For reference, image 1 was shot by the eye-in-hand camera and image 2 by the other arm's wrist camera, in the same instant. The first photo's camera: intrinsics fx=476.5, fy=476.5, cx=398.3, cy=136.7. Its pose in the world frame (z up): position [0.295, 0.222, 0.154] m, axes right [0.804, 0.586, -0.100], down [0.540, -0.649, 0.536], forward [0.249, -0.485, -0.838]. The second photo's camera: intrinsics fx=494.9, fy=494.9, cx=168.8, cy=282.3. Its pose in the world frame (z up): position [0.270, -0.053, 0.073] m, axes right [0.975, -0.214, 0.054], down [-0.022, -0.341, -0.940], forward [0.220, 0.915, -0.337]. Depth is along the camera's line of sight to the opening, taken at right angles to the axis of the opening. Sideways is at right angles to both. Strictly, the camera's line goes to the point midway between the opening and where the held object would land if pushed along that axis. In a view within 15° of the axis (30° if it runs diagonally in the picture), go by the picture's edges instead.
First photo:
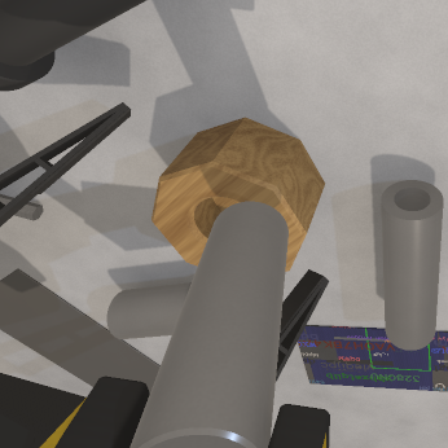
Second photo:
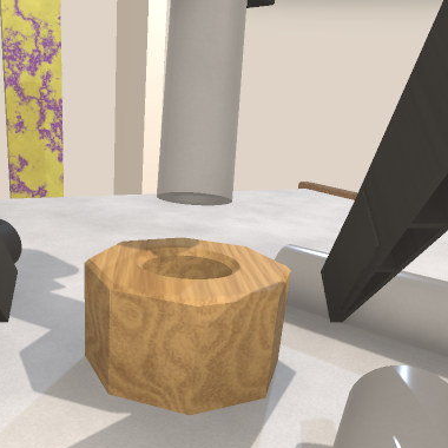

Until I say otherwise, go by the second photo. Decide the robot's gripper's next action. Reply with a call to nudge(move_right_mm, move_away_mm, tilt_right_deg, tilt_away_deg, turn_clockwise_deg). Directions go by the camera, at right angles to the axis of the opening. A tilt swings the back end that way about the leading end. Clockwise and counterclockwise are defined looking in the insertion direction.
nudge(-0.7, -20.8, 0, -19, 0)
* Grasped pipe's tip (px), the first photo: [250, 234]
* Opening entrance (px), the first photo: [226, 227]
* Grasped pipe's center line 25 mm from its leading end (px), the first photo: [239, 282]
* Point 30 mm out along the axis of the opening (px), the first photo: [187, 294]
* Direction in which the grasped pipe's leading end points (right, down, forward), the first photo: [-0.17, -0.35, 0.92]
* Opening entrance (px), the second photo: [187, 261]
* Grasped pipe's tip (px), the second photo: [194, 199]
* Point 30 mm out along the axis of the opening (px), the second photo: [195, 154]
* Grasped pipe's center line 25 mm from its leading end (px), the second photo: [200, 120]
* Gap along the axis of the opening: 14 mm
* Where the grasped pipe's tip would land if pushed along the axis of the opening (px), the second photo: [191, 243]
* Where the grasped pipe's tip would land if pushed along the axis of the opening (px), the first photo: [265, 205]
